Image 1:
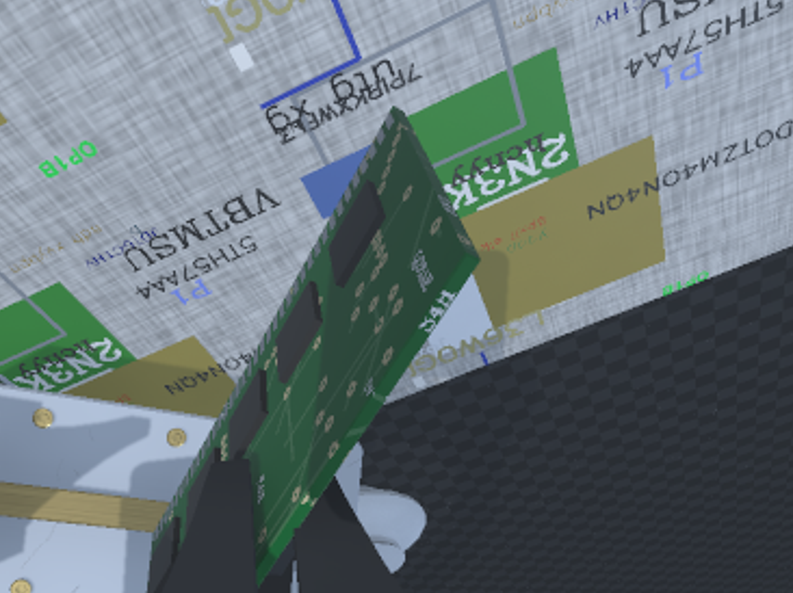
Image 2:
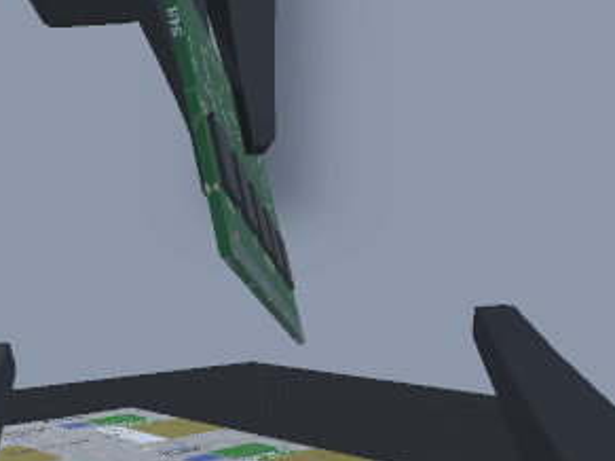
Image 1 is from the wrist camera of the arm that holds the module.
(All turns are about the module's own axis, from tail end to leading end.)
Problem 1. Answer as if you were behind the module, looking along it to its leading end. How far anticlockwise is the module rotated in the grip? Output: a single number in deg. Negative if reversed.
-30
